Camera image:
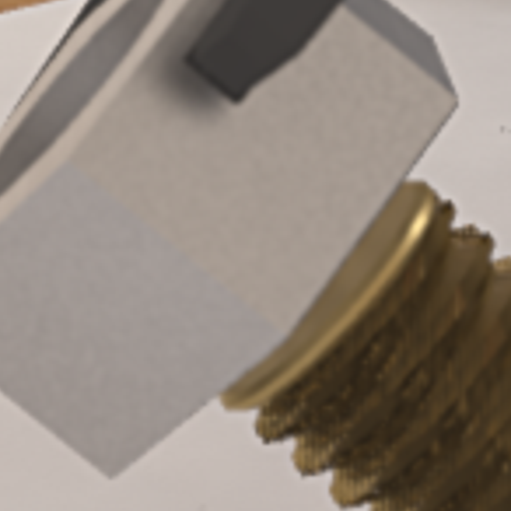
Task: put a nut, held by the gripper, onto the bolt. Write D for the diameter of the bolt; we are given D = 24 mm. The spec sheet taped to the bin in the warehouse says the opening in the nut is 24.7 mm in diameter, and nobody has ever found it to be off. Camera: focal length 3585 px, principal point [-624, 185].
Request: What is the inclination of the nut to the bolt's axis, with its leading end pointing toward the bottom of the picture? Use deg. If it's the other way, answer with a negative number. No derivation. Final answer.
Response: -2
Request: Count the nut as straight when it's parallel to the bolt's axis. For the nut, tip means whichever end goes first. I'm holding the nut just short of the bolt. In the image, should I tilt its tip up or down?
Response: Down
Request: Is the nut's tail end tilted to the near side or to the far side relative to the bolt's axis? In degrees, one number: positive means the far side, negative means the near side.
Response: -1
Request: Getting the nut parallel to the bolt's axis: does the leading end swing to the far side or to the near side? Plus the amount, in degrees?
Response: near side, 1 degree
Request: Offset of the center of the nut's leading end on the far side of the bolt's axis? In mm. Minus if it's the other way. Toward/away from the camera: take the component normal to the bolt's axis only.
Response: 0.0
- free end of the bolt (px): [315, 287]
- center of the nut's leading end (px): [276, 256]
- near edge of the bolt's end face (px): [338, 306]
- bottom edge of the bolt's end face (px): [220, 392]
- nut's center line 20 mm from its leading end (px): [74, 94]
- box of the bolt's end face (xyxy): [219, 180, 415, 394]
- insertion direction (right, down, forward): [0.76, 0.65, -0.01]
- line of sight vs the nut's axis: 78 degrees
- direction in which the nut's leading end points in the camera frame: [0.78, 0.63, 0.00]
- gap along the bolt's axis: 3.8 mm
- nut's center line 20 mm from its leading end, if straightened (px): [79, 88]
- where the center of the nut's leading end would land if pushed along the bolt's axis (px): [314, 288]
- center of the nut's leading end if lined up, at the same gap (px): [278, 255]
